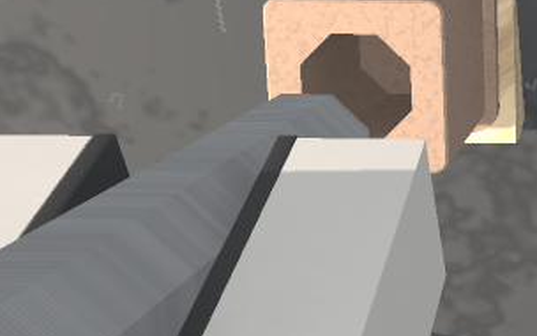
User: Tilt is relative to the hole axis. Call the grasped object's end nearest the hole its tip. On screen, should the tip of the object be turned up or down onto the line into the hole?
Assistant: up
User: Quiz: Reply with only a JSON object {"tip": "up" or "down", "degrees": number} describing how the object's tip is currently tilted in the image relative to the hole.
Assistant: {"tip": "down", "degrees": 2}
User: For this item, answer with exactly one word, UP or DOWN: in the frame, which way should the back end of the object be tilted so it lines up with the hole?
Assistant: DOWN
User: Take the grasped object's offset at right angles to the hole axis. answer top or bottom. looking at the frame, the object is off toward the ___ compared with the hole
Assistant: bottom
